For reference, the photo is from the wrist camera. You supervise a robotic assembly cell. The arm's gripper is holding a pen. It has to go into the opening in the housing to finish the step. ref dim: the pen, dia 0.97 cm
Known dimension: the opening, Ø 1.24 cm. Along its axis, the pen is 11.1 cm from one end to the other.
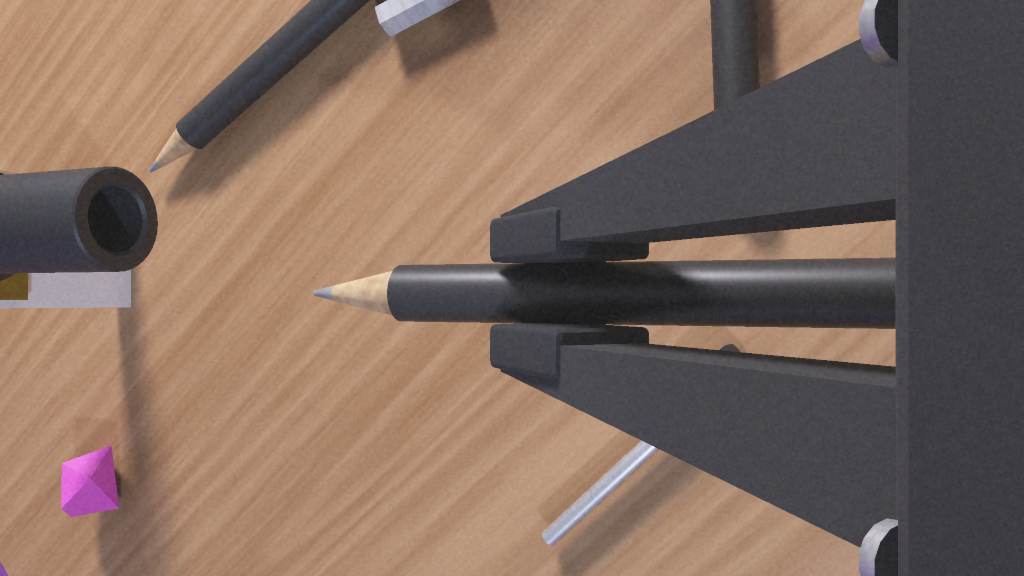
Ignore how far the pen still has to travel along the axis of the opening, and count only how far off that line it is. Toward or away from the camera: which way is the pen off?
Away from the camera

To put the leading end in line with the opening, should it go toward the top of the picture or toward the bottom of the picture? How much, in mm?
14.3 mm up

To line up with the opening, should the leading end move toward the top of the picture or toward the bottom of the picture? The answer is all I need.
Up

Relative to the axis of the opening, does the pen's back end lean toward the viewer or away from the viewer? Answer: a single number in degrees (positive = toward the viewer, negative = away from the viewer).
0
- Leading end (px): [315, 293]
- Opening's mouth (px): [118, 219]
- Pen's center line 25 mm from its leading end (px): [438, 293]
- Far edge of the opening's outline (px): [144, 220]
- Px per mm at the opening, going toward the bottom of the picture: 5.4
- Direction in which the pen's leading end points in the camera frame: [-0.92, 0.00, 0.39]
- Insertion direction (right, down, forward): [-0.92, 0.00, 0.39]
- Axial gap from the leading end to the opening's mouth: 37.8 mm
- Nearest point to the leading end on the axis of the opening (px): [283, 211]
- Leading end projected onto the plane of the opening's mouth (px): [155, 293]
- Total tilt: 0°
